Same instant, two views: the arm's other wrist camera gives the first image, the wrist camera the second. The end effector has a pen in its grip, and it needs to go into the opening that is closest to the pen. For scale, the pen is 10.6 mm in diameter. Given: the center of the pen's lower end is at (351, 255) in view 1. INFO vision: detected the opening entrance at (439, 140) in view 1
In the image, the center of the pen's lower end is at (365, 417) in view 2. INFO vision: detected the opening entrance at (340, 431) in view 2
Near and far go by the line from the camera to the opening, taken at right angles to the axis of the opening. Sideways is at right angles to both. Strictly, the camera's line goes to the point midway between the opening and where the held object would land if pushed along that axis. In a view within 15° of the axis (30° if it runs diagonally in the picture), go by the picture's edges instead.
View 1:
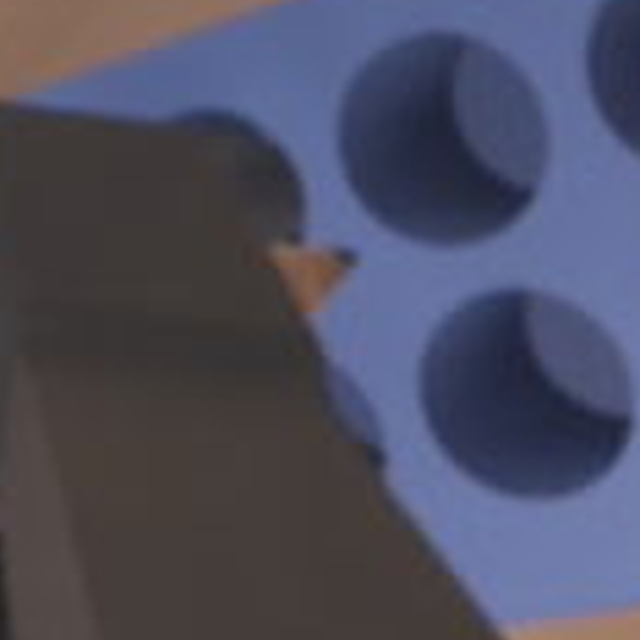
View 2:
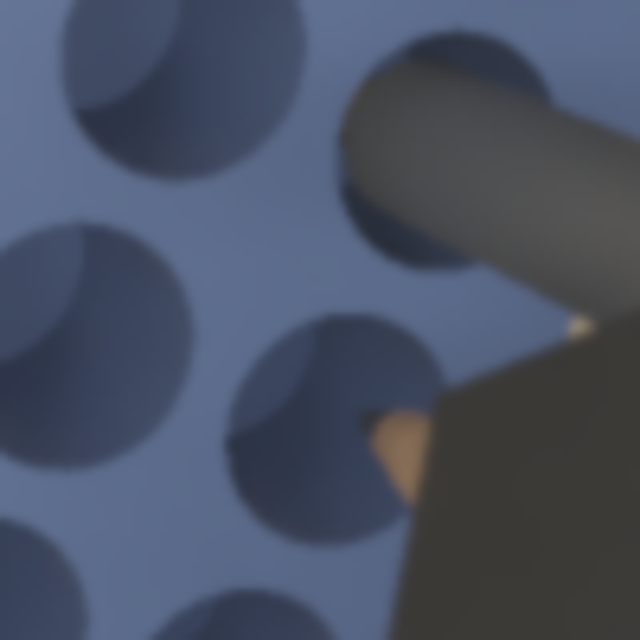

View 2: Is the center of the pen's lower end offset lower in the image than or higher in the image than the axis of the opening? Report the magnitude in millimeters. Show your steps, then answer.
Leading end at (365, 417), opening at (340, 431)
Gap along the axis ≈ 12.6 mm
Pushed straight in, it lands at (288, 360)
Its miss has a component of 78.6 px up in the image
Scale that way ≈ 14.84 px/mm
Offset = 78.6 / 14.84 = 5.3 mm
Answer: higher, 5.3 mm
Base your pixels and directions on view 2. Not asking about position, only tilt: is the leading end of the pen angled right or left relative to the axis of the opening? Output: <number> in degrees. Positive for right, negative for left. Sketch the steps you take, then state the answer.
Leading end at (365, 417)
10 mm back along its center line: (438, 463)
If it were straight, that would be at (434, 468)
The difference has a component of 4.0 px right
At about 16.58 px/mm, that's 4.0 / 16.58 = 0.2 mm
Its tail end leans asin(0.2 / 10) = 1° that way, so its leading end points left
Answer: -1
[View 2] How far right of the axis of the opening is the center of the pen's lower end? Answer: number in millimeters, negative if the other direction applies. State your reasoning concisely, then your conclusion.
Leading end at (365, 417), opening at (340, 431)
Gap along the axis ≈ 12.6 mm
Pushed straight in, it lands at (288, 360)
Its miss has a component of 50.3 px left
Scale that way ≈ 14.65 px/mm
Offset = 50.3 / 14.65 = 3.4 mm
Answer: -3.4
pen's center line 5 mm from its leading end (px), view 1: (319, 270)
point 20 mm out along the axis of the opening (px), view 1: (327, 187)
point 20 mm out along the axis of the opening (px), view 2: (471, 531)
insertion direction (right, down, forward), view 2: [-0.46, -0.23, 0.86]
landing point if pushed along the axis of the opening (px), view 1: (420, 222)
